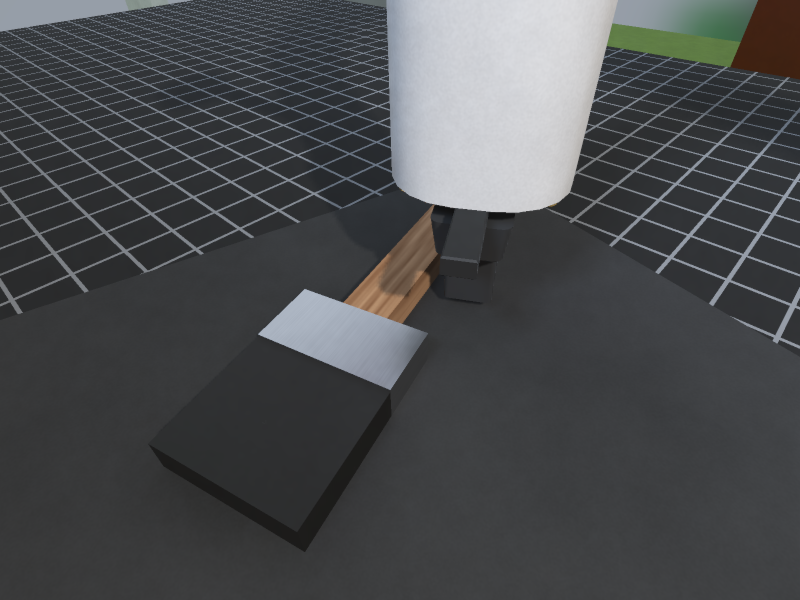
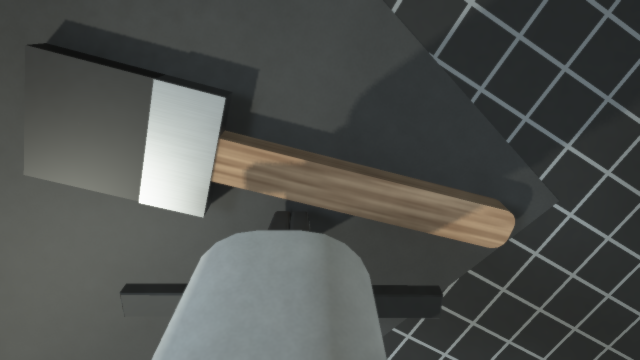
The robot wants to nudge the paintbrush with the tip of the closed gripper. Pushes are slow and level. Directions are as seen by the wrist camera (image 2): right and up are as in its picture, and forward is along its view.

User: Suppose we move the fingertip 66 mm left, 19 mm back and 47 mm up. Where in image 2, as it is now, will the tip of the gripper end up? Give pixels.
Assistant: (118, 114)

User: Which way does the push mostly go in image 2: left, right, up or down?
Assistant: left

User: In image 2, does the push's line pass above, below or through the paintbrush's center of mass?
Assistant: Below it

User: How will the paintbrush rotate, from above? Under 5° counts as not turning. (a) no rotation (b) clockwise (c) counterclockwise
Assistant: b
